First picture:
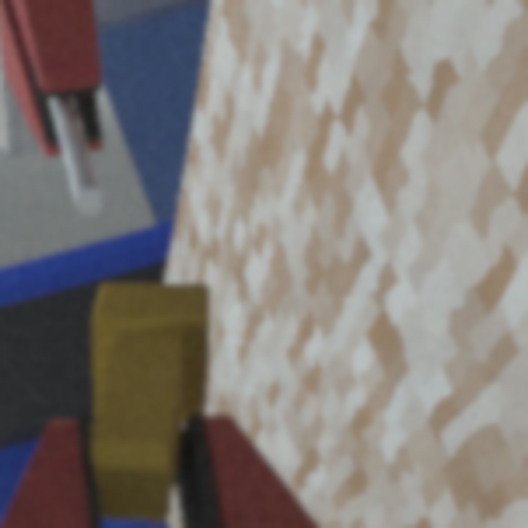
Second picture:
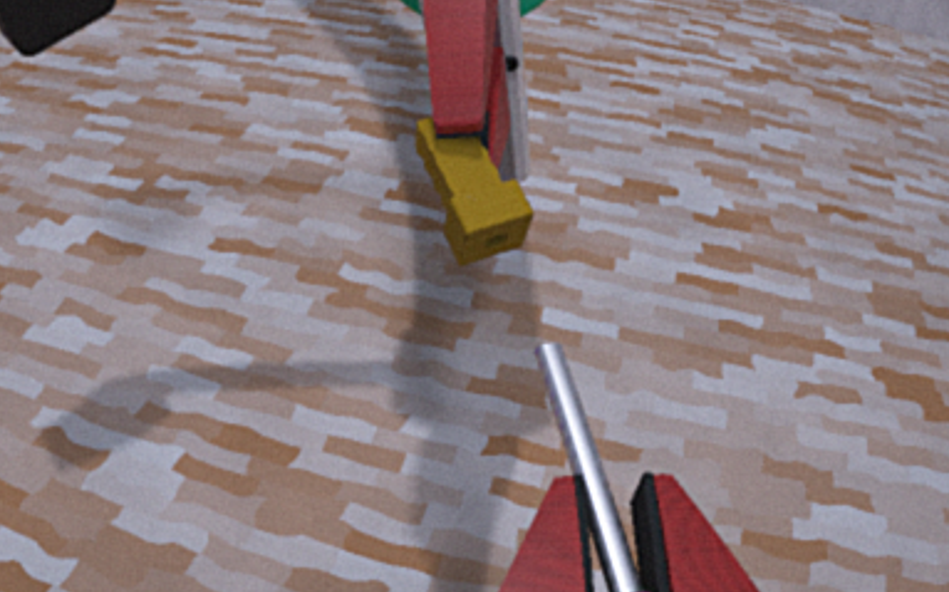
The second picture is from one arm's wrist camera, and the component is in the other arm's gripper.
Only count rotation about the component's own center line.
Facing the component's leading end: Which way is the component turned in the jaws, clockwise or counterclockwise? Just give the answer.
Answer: clockwise

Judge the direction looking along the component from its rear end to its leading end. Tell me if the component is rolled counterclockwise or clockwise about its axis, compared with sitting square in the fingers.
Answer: counterclockwise

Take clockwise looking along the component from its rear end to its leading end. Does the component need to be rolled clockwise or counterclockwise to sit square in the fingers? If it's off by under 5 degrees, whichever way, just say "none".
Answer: clockwise
